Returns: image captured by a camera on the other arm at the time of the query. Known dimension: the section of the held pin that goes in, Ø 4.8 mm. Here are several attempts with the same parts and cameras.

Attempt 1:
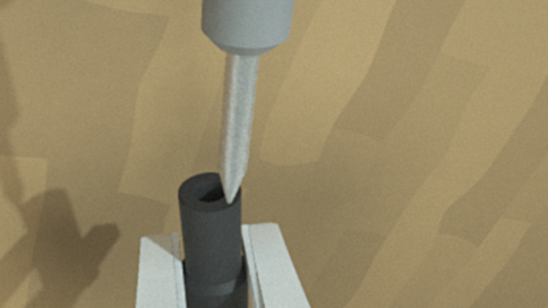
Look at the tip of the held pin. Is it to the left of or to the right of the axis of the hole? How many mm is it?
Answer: 4 mm right
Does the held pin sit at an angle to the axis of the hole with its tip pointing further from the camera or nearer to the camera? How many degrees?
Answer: 0 degrees
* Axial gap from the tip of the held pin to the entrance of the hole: 7 mm

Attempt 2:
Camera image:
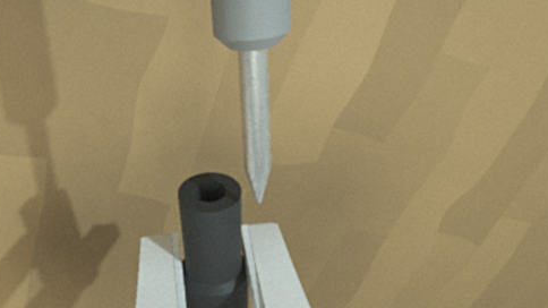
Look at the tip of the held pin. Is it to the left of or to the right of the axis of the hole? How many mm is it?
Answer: 9 mm right
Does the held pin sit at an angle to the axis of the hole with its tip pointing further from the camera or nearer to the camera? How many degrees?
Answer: 11 degrees nearer
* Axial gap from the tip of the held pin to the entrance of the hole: 2 mm

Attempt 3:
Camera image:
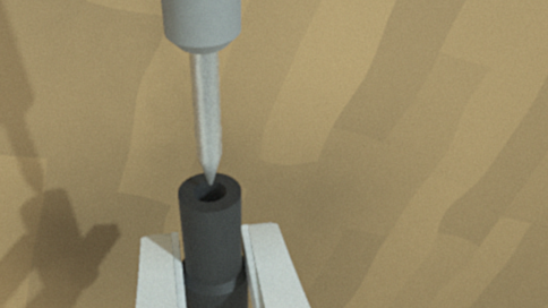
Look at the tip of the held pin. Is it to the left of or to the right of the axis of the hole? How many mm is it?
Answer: 0 mm
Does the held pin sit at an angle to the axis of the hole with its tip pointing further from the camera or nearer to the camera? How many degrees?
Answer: 0 degrees
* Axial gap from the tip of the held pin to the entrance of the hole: 2 mm

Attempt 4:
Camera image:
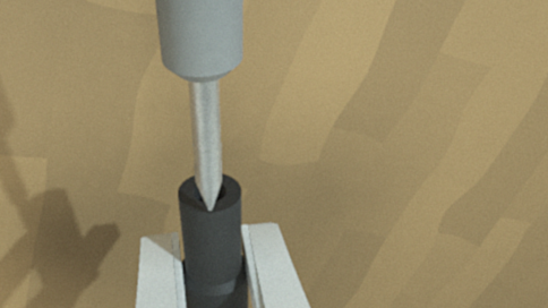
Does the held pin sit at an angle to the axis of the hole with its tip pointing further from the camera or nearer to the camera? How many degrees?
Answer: 1 degree further
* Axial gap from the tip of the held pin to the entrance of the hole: 1 mm

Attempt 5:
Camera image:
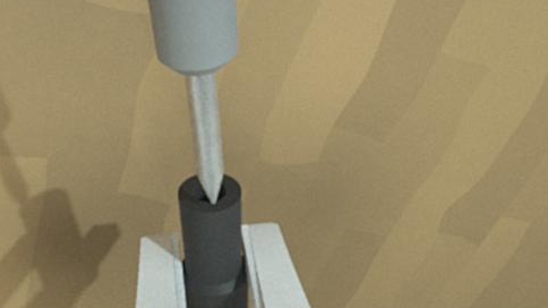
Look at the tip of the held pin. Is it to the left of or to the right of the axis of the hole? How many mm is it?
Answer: 1 mm right
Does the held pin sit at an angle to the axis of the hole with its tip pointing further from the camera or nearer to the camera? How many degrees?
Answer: 2 degrees further
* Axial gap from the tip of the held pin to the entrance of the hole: 2 mm
